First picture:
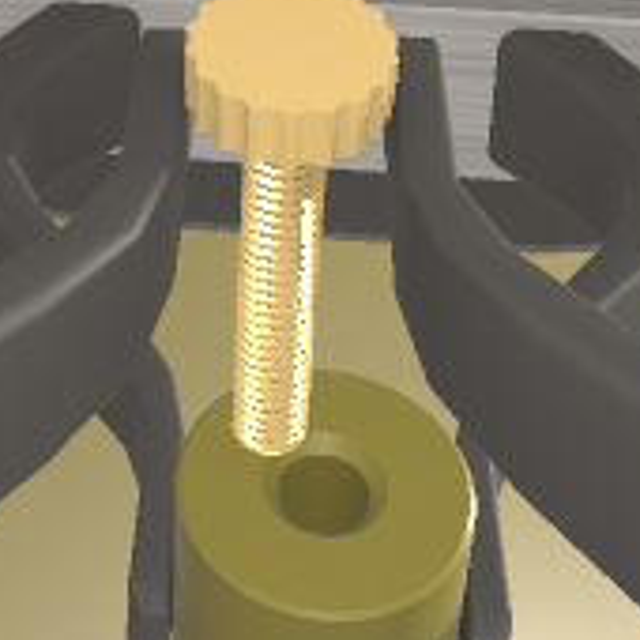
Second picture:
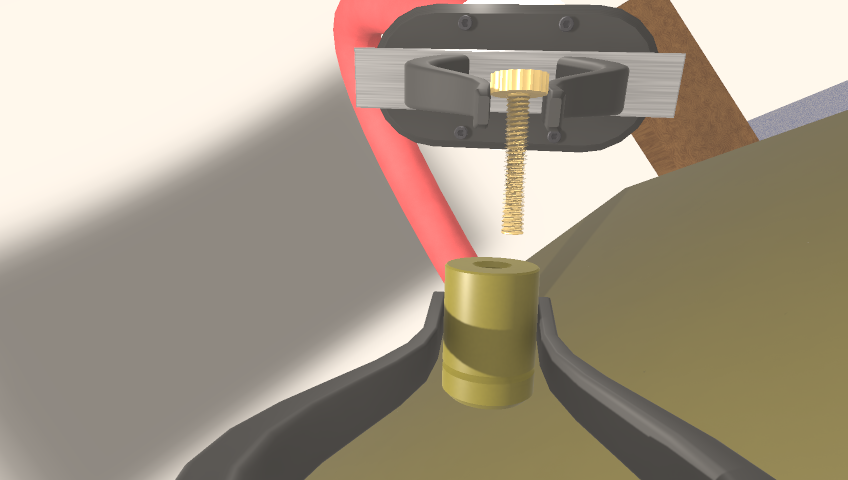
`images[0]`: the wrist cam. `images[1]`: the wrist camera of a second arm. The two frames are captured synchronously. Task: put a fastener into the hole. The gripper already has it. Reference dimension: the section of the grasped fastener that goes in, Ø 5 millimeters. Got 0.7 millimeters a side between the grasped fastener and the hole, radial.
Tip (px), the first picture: (269, 427)
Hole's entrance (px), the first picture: (324, 483)
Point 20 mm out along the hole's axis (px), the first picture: (342, 278)
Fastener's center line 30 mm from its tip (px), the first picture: (289, 83)
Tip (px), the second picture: (512, 233)
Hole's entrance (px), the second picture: (492, 264)
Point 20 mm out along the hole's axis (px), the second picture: (496, 171)
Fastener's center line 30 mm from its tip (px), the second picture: (518, 89)
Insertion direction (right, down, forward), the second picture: [-0.02, 0.99, 0.14]
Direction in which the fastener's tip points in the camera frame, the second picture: [-0.02, 0.99, 0.14]
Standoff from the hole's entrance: 6.8 mm
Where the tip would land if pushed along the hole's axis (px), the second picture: (510, 264)
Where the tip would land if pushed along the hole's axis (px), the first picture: (265, 492)
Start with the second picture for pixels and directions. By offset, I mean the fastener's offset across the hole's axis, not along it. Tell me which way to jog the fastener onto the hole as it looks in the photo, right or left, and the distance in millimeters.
Left, 4.0 millimeters
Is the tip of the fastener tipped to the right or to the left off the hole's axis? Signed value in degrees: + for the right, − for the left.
0.0
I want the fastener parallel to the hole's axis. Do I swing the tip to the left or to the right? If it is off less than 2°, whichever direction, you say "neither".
neither
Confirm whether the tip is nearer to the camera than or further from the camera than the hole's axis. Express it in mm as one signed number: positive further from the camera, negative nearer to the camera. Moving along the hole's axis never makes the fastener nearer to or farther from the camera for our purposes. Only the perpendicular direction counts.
1.2
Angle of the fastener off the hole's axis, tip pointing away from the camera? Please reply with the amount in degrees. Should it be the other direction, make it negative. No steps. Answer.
0.0
